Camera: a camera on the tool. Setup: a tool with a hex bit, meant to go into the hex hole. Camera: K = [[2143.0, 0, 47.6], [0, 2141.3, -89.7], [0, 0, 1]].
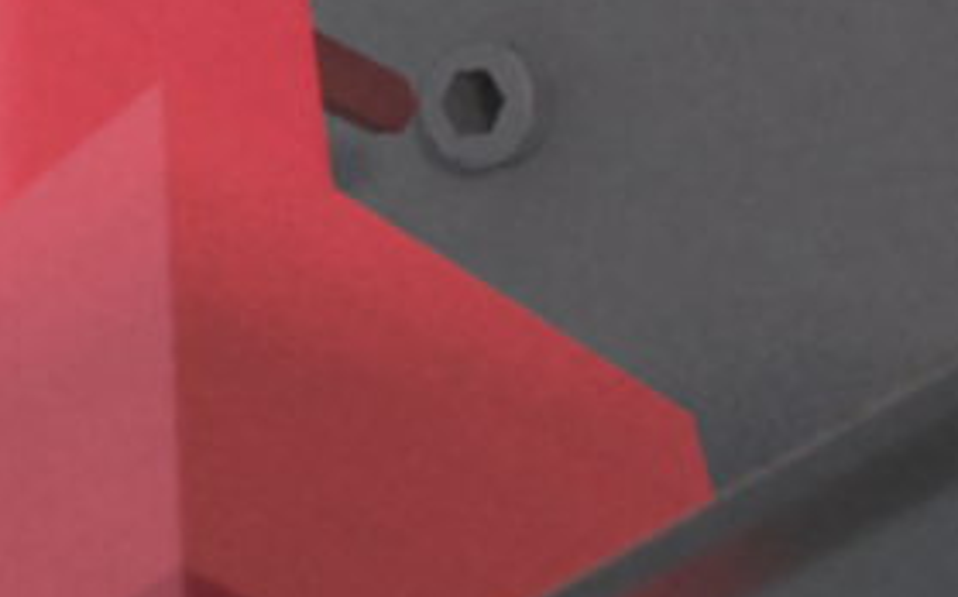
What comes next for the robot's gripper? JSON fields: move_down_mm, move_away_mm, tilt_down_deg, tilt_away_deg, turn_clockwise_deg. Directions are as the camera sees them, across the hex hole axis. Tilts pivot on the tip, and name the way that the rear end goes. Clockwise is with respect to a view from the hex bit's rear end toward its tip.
{"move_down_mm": -0.9, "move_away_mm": 0.7, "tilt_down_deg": 11, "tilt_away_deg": 2, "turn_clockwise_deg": -2}

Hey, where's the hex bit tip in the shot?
[391, 107]

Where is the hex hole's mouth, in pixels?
[472, 102]

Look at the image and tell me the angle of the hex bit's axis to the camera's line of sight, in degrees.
33

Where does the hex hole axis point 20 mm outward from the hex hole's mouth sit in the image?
[279, 78]

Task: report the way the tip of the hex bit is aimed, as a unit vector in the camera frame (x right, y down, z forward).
[0.61, 0.32, 0.73]

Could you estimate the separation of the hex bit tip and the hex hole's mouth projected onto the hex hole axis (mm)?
9.8

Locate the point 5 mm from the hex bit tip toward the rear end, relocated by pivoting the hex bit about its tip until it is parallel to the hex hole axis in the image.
[342, 101]

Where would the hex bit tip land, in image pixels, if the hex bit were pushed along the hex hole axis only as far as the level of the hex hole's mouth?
[480, 117]
